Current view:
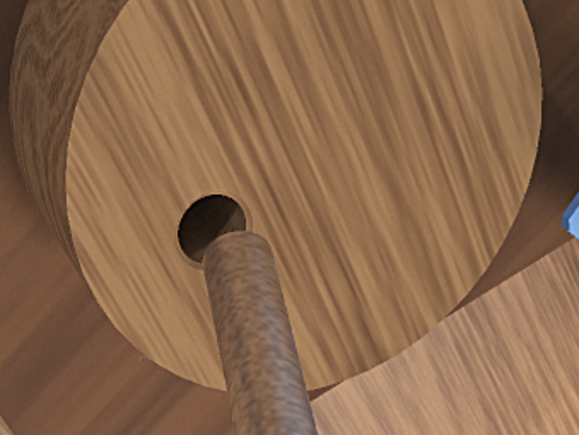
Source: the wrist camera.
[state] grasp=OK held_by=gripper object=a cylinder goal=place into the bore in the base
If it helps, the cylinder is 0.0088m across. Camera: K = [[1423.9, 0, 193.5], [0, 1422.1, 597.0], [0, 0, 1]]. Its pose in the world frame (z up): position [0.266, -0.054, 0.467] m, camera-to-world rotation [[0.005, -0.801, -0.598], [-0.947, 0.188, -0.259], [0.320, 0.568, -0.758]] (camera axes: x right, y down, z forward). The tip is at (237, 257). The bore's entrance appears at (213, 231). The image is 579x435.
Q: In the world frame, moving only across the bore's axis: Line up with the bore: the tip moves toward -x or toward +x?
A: -x
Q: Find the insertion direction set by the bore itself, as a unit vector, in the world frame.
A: [0.00, 0.00, -1.00]
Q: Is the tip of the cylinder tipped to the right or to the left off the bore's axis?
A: Right
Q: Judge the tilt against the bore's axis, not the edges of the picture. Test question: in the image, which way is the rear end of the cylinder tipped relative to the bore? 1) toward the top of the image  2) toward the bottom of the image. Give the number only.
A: 2
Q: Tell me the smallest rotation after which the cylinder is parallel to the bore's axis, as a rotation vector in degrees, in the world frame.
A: [11, 14, 0]
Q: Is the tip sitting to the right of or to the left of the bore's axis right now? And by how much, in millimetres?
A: Left, 10.2 mm
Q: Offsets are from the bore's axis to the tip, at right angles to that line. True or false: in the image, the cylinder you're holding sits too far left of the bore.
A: True
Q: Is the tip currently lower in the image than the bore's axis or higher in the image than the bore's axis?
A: Higher
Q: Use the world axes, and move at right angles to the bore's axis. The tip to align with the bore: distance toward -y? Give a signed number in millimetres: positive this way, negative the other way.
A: 10.3
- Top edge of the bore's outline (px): (214, 196)
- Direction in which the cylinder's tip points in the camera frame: [-0.12, -0.77, 0.63]
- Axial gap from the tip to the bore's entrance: 37.4 mm
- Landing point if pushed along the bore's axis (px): (147, 156)
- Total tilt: 18°
